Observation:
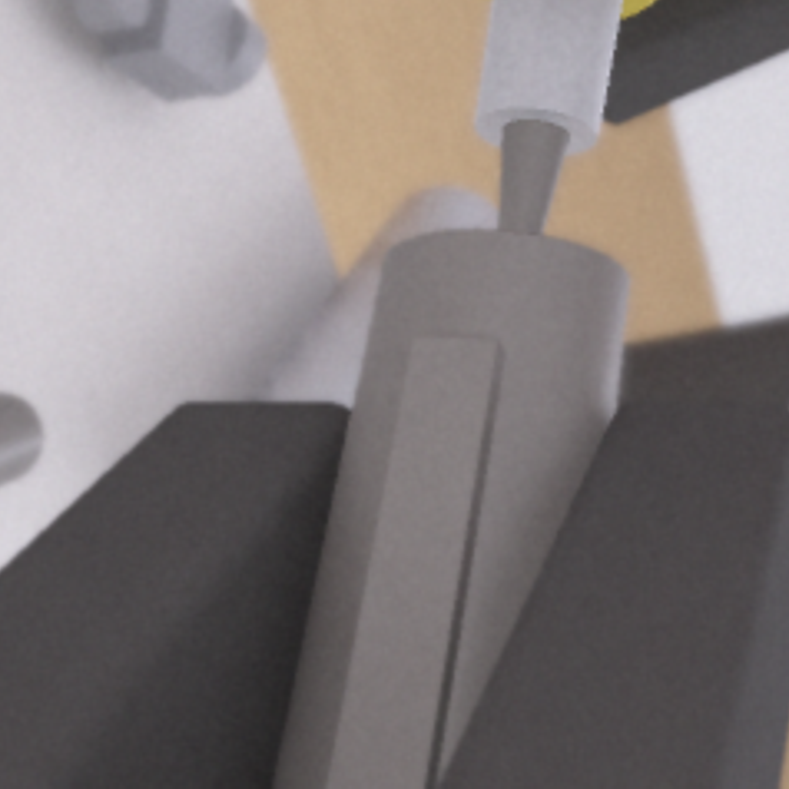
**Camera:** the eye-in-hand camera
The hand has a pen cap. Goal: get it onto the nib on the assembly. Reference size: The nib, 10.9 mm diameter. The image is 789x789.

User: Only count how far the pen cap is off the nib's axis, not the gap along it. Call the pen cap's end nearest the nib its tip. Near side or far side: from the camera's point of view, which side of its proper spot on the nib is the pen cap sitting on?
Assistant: Near side
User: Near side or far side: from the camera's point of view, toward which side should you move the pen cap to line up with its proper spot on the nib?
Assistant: Far side
